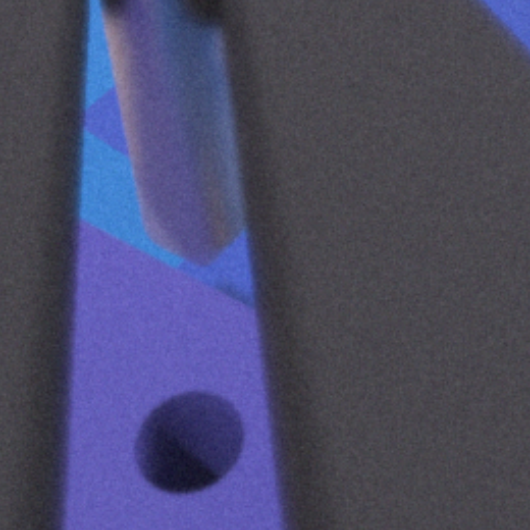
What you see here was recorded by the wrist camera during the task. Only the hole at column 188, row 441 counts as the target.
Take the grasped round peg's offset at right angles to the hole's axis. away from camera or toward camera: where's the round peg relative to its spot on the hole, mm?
away from camera, 7.8 mm
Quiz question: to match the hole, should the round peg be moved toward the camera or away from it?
Toward it
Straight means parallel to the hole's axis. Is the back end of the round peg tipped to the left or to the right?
right
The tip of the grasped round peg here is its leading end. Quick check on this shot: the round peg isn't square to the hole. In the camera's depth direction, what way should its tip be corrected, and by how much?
Toward the camera, 2.5°
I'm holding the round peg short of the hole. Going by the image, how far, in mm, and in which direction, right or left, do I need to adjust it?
7.1 mm, left
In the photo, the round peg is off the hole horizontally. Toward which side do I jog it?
The left side
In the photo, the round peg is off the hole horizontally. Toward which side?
The right side
